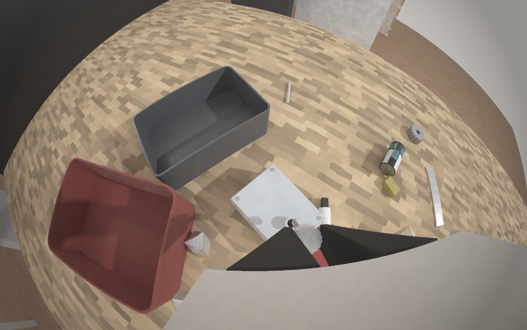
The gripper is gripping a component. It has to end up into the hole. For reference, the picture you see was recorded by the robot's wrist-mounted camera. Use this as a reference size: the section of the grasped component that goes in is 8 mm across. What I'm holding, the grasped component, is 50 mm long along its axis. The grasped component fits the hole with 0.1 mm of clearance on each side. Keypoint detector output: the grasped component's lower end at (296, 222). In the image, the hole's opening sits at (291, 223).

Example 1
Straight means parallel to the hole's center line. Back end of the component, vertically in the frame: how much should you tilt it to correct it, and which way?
21°, up

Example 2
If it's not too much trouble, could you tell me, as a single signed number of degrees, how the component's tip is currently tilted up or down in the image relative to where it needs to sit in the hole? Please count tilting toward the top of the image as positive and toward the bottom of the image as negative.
+21°

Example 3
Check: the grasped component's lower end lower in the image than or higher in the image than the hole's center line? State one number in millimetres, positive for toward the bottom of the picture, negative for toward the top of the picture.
1

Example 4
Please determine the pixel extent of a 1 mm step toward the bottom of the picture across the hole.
1.1

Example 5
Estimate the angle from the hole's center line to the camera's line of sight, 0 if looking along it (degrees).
13°

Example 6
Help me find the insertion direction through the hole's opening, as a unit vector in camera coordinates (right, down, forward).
[-0.05, 0.40, 0.92]

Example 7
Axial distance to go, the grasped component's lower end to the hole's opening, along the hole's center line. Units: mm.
Hard to tell when looking along the axis: roughly 0 to 18 mm. A look from the side would help.

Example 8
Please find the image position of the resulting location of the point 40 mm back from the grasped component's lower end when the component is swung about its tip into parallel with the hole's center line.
(309, 214)

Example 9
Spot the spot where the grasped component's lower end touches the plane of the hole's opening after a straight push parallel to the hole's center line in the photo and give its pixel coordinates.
(293, 223)
